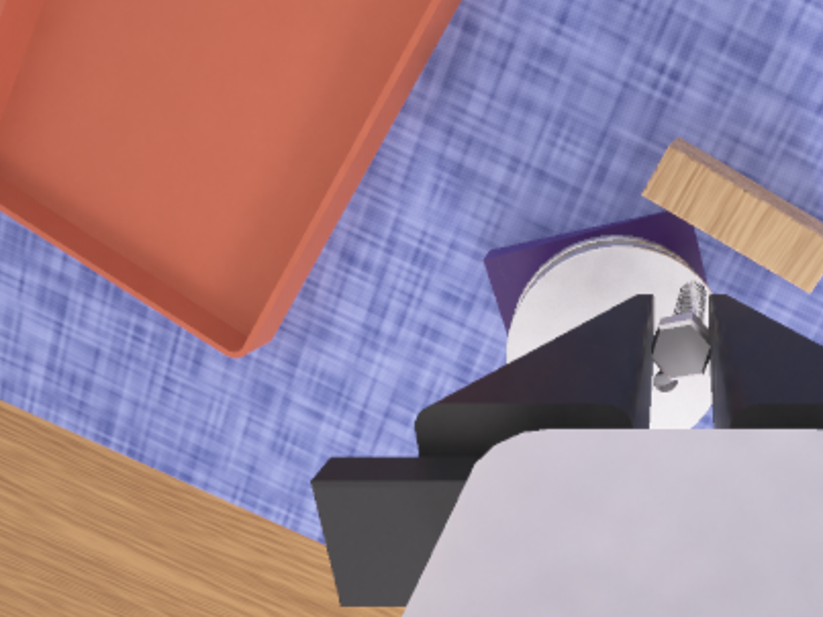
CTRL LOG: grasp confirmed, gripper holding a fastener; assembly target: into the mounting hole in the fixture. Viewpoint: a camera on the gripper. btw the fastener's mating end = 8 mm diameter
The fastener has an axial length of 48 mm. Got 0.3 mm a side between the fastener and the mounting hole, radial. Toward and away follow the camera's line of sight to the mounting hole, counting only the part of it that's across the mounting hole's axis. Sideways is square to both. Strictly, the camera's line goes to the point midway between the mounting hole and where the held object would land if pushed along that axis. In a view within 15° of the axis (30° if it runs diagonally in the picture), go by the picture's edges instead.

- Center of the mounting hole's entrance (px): (665, 380)
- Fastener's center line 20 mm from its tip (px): (688, 314)
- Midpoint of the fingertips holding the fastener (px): (681, 320)
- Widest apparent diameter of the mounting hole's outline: 25 px
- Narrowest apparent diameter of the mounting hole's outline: 23 px
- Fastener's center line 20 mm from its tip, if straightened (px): (708, 313)
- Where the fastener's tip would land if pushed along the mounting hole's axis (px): (676, 271)
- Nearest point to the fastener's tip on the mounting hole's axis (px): (680, 418)
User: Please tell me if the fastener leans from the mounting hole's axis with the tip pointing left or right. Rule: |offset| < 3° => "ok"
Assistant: Right
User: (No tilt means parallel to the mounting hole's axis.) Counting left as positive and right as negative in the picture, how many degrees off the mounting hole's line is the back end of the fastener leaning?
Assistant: 13°
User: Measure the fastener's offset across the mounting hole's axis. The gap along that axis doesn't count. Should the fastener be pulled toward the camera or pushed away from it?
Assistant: pushed
